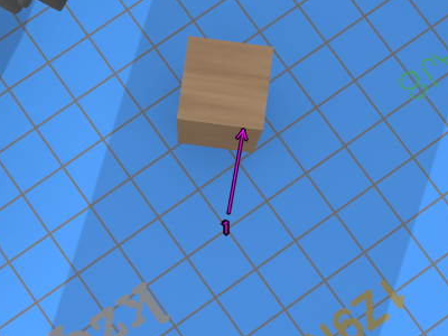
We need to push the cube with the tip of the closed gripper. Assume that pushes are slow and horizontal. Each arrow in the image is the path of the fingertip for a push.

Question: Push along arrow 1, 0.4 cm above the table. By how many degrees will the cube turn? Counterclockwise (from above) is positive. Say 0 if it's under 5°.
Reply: 18
